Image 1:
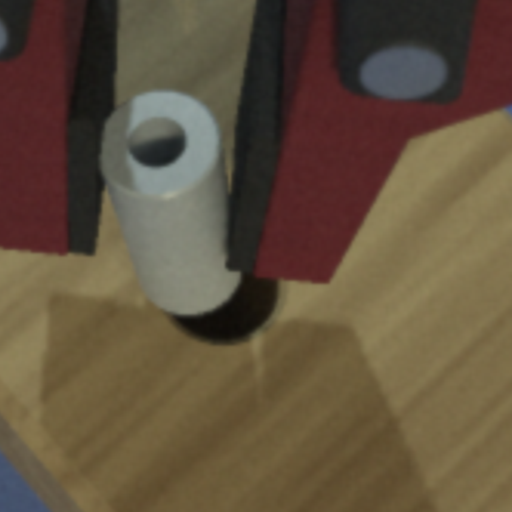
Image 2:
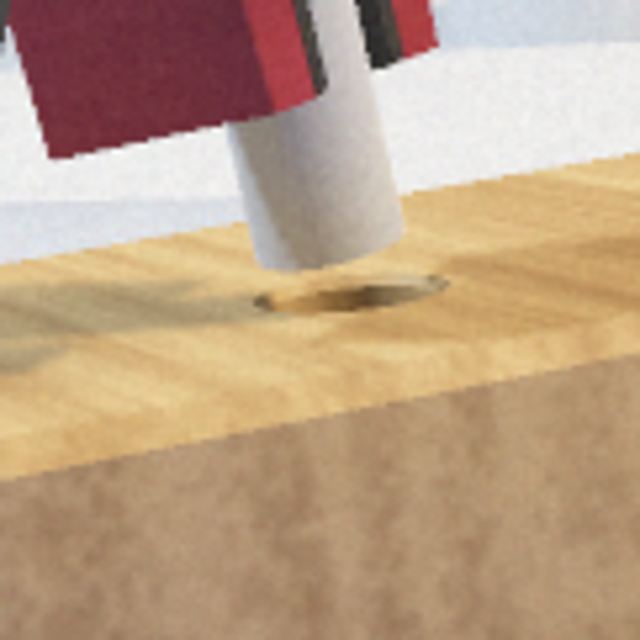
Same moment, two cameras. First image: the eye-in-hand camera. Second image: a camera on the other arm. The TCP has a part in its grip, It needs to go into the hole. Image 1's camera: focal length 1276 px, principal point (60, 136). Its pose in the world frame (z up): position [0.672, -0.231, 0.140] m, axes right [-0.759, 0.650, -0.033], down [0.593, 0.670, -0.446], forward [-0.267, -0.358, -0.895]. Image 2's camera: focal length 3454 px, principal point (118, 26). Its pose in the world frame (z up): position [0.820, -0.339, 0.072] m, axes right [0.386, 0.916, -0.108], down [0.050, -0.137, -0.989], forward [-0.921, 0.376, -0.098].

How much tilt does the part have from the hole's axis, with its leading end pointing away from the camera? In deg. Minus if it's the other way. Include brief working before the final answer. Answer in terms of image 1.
Leading end at (188, 265)
20 mm back along its center line: (158, 145)
If it were straight, that would be at (205, 163)
The difference has a component of 10.6 px farther from the camera
At about 12.84 px/mm, that's 10.6 / 12.84 = 0.8 mm
Its top leans asin(0.8 / 20) = 2° that way, so its leading end points closer to the camera
Answer: -2
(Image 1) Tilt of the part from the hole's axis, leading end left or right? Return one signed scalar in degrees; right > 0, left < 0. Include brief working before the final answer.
Leading end at (188, 265)
20 mm back along its center line: (158, 145)
If it were straight, that would be at (205, 163)
The difference has a component of 49.6 px left
At about 14.31 px/mm, that's 49.6 / 14.31 = 3.5 mm
Its top leans asin(3.5 / 20) = 10° that way, so its leading end points right
Answer: 10
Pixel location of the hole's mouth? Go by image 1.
(220, 280)
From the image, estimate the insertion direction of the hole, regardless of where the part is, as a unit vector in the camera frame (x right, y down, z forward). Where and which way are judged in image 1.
[0.03, 0.45, 0.89]
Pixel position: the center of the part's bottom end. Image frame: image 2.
(330, 243)
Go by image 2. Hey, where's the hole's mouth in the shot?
(350, 292)
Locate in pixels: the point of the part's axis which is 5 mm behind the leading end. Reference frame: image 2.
(311, 161)
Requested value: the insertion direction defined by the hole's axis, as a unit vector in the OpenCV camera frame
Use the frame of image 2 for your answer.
[0.11, 0.99, 0.10]
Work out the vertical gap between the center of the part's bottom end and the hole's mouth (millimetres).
3.5
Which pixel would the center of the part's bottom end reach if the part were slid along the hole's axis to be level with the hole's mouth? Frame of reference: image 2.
(336, 302)
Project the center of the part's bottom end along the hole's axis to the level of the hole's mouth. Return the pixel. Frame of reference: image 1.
(186, 280)
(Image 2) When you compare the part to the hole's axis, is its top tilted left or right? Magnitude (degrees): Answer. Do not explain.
7 degrees left
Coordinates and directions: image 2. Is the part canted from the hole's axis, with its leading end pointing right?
Yes
